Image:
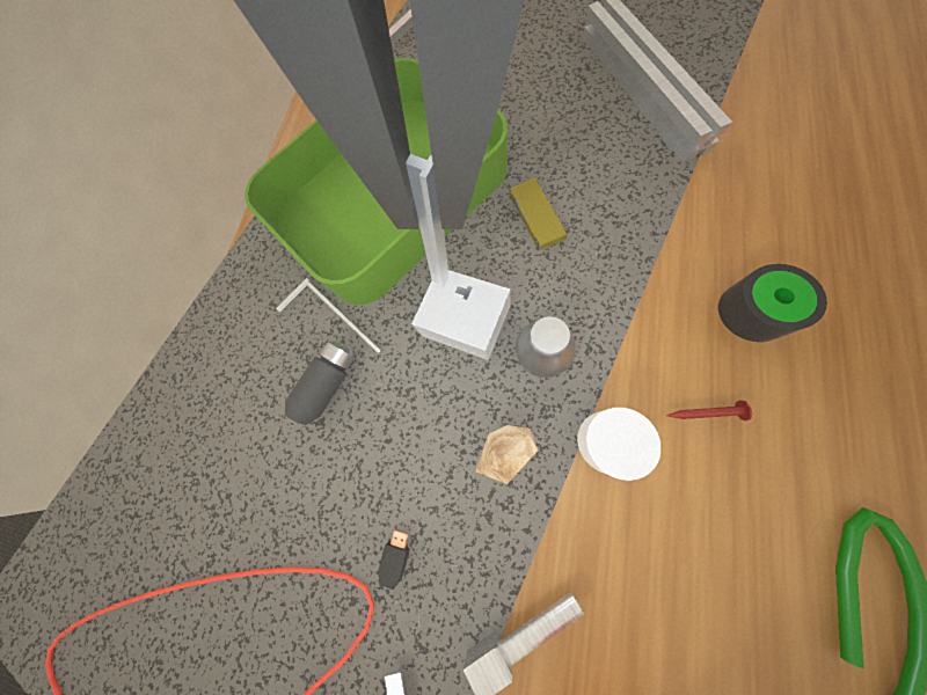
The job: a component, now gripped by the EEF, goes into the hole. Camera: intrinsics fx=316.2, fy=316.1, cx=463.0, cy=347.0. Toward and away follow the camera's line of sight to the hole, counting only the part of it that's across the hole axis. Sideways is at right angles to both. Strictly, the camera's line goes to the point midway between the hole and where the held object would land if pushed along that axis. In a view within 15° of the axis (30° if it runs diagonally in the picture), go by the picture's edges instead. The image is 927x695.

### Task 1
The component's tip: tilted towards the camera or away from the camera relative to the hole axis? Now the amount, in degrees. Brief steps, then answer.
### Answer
Tip at (439, 281)
50 mm back along its center line: (430, 228)
If it were straight, that would be at (412, 222)
The difference has a component of 11.7 px towards the camera
At about 2.12 px/mm, that's 11.7 / 2.12 = 5.5 mm
Its tail end leans asin(5.5 / 50) = 6° that way, so its tip points away from the camera
=> Away, 6°
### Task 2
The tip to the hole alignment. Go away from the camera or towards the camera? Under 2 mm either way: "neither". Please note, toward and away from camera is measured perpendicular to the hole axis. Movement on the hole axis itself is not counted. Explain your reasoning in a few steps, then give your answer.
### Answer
Tip at (439, 281), hole at (463, 291)
Gap along the axis ≈ 10.4 mm
Pushed straight in, it lands at (443, 289)
Its miss has a component of 8.5 px away from the camera
Scale that way ≈ 1.57 px/mm
Offset = 8.5 / 1.57 = 5.4 mm
=> Towards
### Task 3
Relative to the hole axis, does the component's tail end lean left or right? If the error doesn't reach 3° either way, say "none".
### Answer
Right
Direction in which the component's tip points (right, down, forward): [0.00, 0.21, 0.98]
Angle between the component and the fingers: 0°
